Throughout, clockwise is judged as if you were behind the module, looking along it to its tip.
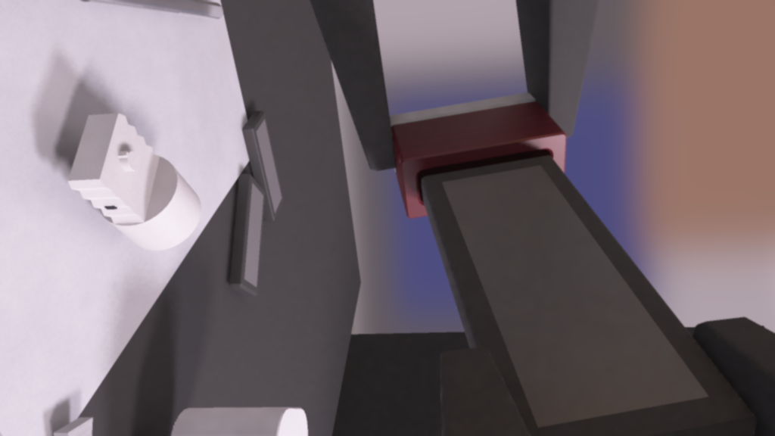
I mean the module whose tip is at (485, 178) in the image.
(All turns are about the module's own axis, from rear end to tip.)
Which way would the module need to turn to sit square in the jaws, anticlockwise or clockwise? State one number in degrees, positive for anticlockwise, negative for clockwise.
-5
